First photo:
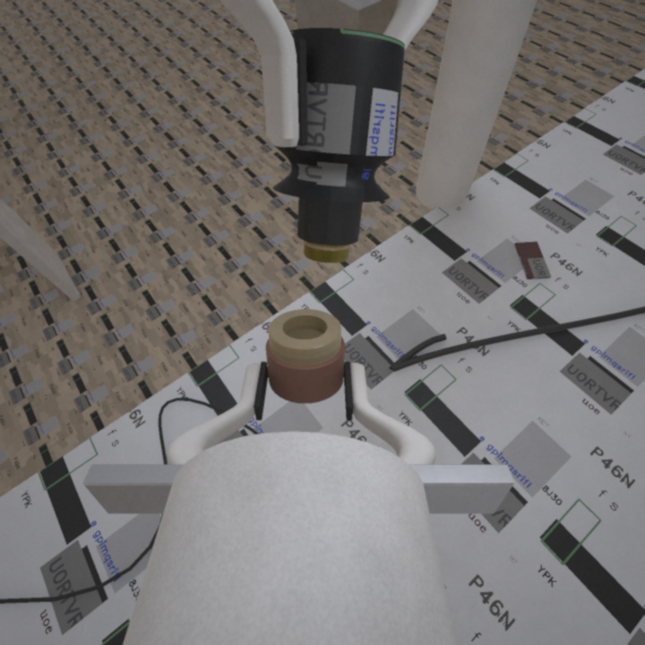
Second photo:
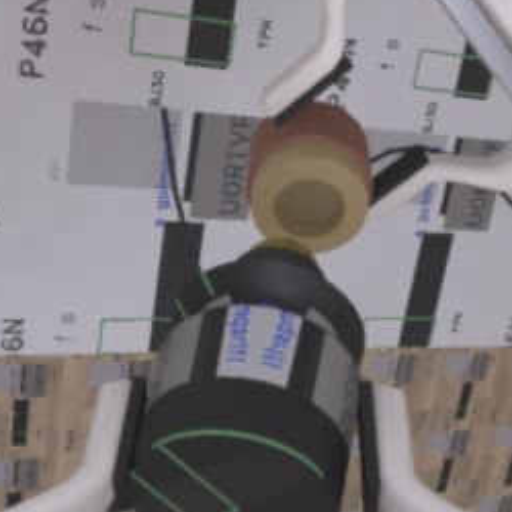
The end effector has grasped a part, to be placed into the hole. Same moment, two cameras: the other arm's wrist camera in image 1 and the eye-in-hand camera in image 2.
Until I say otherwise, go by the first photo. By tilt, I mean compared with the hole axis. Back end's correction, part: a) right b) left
b
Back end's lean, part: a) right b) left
a
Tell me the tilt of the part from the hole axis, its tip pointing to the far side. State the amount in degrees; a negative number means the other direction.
-5
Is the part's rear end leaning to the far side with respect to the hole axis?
yes
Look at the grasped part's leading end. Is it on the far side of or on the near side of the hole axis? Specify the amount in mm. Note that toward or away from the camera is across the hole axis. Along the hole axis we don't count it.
1.0 mm to the far side
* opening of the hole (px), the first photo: (304, 326)
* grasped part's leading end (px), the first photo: (326, 255)
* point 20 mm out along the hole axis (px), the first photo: (303, 276)
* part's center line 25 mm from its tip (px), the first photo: (332, 173)
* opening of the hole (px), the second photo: (309, 209)
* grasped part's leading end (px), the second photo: (281, 266)
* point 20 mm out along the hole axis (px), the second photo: (309, 265)
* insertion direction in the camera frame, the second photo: [0.03, -0.63, 0.78]
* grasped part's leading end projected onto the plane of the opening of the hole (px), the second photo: (283, 190)
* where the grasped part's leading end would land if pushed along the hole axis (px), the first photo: (325, 325)
